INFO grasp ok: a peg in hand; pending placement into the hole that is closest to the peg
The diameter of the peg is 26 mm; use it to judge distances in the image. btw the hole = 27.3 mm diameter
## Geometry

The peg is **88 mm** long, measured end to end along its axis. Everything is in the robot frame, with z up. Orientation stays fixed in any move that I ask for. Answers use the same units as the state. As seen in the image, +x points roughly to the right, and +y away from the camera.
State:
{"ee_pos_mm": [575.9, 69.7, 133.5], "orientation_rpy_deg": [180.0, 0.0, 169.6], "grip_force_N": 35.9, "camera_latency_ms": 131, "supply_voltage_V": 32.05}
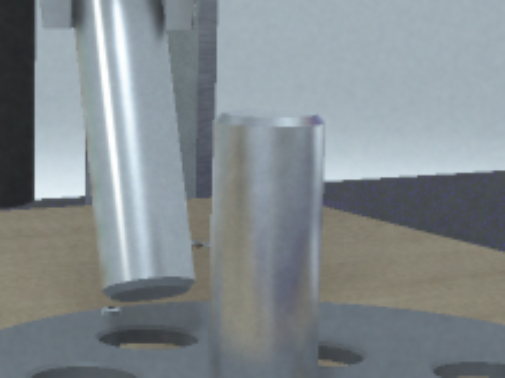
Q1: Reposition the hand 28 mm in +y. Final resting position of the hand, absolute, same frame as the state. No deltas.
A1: [575.9, 97.7, 133.5]
